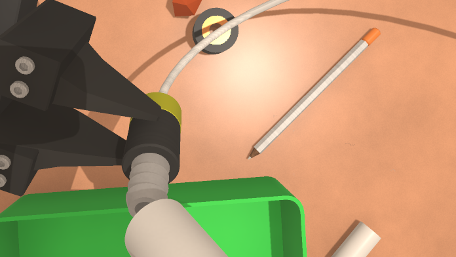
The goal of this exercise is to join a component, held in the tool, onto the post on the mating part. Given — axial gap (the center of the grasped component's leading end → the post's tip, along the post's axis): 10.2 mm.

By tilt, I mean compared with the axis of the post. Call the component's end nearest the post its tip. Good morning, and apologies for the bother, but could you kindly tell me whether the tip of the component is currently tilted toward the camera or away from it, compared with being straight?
Away
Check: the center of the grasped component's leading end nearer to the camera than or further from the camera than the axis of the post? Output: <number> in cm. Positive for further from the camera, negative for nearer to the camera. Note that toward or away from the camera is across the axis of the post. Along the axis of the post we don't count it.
-0.49
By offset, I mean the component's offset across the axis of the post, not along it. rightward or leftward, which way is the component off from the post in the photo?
rightward
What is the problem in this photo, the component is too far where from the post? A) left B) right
B
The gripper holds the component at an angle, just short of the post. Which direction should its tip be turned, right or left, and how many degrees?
Right, 28 degrees
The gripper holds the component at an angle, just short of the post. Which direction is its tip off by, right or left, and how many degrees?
Left, 28 degrees
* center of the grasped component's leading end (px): (156, 228)
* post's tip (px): (145, 209)
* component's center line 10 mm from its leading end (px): (175, 254)
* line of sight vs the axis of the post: 48°
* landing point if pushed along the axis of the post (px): (158, 197)
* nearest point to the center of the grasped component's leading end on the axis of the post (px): (141, 240)
